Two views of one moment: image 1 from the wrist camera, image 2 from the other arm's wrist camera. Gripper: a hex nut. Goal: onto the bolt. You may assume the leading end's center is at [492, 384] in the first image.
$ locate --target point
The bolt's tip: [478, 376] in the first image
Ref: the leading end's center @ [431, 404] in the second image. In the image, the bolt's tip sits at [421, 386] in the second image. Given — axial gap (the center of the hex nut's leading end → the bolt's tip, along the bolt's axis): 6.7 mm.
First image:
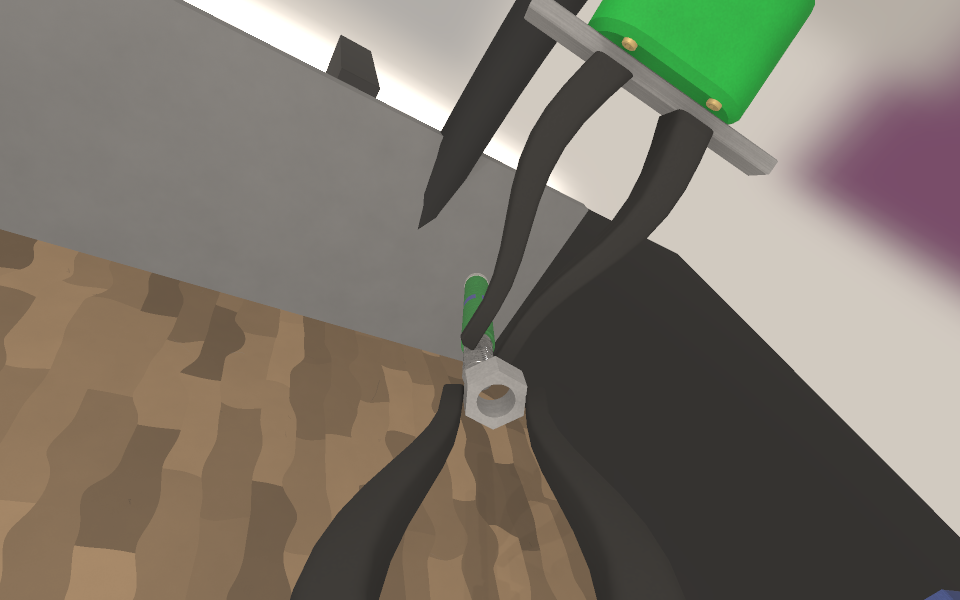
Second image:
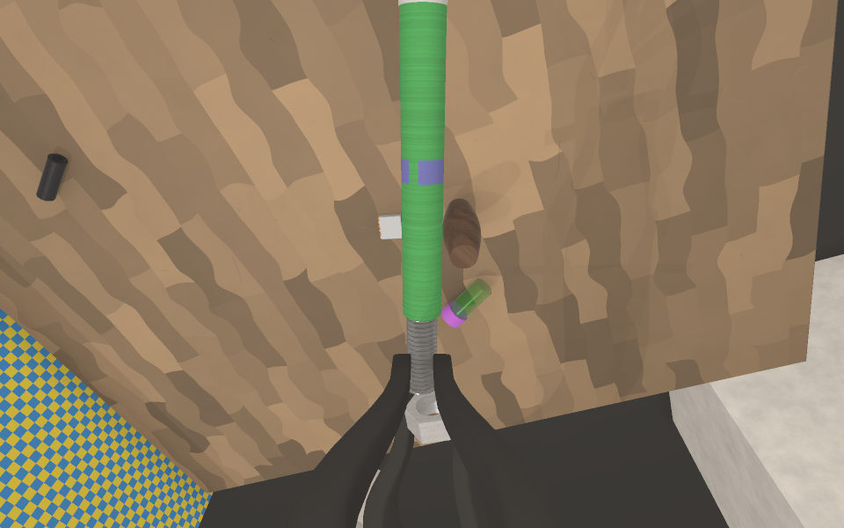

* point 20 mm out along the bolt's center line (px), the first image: [479, 402]
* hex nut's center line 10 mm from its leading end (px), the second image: [434, 423]
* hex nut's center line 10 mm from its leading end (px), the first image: [496, 400]
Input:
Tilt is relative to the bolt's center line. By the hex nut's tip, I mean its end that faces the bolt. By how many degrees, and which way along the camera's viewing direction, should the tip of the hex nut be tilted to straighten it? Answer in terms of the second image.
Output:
4° away from the camera
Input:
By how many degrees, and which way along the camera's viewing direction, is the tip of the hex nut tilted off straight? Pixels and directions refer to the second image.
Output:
4° toward the camera
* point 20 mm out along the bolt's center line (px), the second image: [421, 427]
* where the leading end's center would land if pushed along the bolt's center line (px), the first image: [491, 376]
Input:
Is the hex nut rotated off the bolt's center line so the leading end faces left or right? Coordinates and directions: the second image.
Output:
left
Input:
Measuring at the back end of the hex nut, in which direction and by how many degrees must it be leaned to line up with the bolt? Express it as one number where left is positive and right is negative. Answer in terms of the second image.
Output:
+8°
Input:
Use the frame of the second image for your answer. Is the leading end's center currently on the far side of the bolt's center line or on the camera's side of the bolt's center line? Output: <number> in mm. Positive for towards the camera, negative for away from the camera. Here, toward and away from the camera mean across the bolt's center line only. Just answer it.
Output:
2.4
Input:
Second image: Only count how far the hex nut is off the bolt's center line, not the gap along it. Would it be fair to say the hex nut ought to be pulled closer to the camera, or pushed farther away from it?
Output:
pushed
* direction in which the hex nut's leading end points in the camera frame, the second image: [-0.14, -0.90, -0.40]
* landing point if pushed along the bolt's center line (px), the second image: [431, 390]
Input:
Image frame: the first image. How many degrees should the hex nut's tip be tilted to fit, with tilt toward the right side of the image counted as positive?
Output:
5°
